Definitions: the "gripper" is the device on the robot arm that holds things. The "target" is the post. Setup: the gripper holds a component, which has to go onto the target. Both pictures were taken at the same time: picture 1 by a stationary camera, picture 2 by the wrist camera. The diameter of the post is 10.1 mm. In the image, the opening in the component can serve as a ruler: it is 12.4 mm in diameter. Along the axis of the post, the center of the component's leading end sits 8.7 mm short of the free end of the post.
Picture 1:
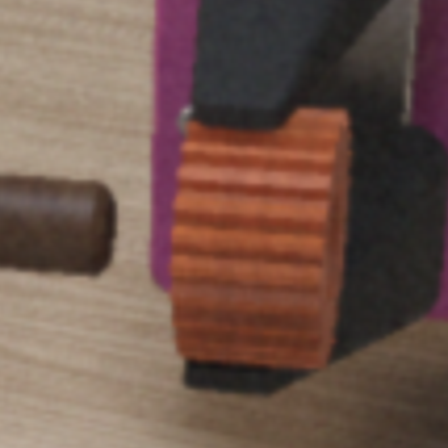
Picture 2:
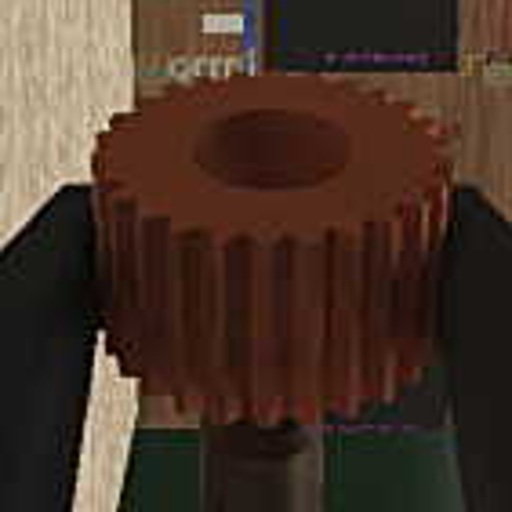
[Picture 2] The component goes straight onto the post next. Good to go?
Yes. It's lined up and straight, so push it straight on.
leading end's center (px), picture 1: x=191, y=230
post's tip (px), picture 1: x=110, y=230
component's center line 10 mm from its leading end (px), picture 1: x=285, y=238
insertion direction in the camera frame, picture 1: [-0.99, -0.11, 0.12]
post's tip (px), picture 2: x=261, y=408
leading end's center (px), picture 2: x=271, y=319
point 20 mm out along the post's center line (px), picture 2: x=261, y=193
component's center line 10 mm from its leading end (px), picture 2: x=271, y=209
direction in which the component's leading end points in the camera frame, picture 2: [0.00, 0.90, 0.44]
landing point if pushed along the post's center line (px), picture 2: x=270, y=408
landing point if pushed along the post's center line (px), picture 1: x=110, y=224
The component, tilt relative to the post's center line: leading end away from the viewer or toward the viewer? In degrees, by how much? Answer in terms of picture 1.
0°
